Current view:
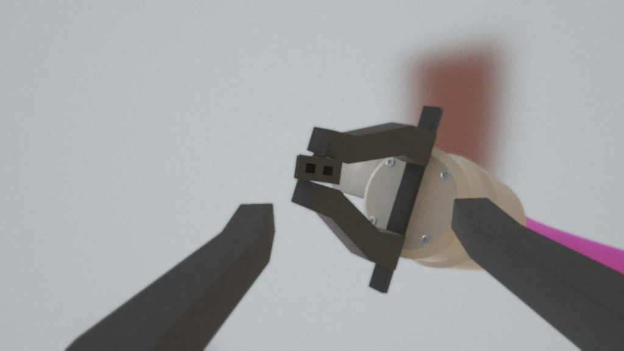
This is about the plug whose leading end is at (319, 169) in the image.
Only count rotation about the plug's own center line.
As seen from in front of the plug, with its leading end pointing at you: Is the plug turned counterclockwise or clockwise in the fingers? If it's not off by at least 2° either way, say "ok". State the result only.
Counterclockwise
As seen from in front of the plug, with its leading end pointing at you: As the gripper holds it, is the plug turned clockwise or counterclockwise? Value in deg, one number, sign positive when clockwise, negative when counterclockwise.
-9.3
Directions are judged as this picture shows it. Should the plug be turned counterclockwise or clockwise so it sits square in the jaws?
Clockwise
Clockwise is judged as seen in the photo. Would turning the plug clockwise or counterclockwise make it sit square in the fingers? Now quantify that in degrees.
Clockwise, 9.3°
